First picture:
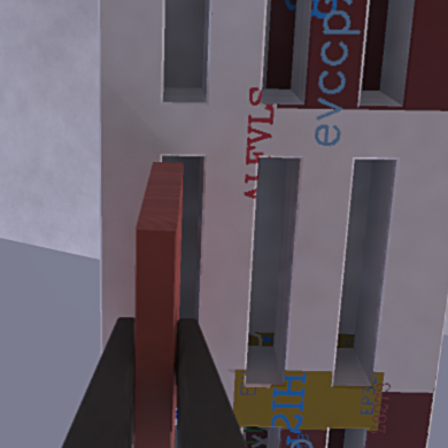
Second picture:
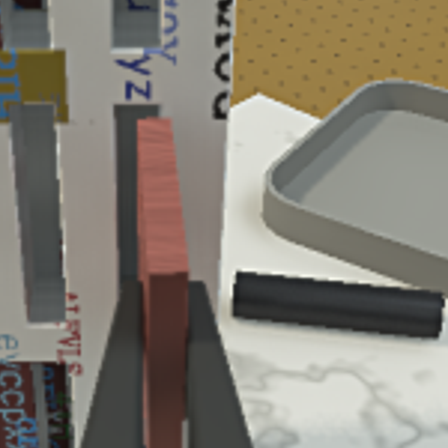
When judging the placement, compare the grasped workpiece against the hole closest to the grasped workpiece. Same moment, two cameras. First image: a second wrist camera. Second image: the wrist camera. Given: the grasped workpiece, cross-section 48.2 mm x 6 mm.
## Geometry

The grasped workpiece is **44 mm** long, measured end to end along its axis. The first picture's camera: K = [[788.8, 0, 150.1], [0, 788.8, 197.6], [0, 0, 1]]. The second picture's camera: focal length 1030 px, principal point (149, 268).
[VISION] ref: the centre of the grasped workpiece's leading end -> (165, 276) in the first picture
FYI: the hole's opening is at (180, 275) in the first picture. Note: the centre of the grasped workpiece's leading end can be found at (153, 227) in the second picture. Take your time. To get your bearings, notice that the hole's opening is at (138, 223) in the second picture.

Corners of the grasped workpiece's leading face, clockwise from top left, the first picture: (152, 161), (183, 162), (177, 383), (149, 382)
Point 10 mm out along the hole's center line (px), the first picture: (181, 295)
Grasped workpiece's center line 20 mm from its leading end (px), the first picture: (161, 316)
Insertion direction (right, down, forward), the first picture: [0.02, -0.30, 0.95]
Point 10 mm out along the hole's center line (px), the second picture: (137, 254)
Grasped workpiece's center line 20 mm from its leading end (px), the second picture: (159, 294)
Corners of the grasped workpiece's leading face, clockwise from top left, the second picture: (137, 118), (170, 117), (167, 321), (138, 322)
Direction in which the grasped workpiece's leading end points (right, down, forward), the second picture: [-0.04, -0.62, 0.78]
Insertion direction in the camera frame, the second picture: [0.00, -0.59, 0.81]
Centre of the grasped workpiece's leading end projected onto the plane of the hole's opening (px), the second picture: (153, 224)
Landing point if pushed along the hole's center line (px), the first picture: (165, 274)

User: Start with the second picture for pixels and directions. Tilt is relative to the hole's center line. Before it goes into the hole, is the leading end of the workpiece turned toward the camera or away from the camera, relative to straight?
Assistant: toward

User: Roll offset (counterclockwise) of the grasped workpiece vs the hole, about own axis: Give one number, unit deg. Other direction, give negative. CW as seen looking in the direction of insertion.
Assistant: 0.0

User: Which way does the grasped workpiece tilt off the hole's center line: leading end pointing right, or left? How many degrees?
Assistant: 2.6° left

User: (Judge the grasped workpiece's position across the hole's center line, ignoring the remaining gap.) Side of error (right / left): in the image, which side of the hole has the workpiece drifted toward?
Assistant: Right

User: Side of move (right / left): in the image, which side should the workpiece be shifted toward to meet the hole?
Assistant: Left
